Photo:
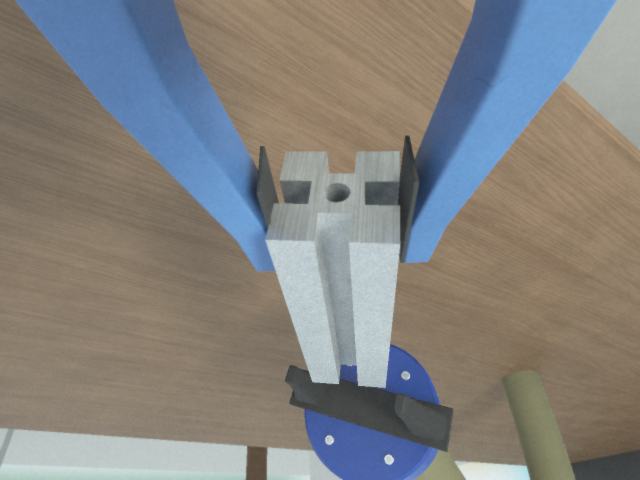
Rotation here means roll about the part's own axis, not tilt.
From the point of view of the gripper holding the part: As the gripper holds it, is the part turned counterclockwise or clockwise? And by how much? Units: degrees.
7° clockwise
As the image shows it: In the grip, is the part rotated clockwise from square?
yes
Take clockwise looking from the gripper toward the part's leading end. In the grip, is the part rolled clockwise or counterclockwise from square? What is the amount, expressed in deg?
7° clockwise
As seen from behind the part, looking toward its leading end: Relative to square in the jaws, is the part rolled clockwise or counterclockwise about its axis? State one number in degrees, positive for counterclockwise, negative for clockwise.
-7
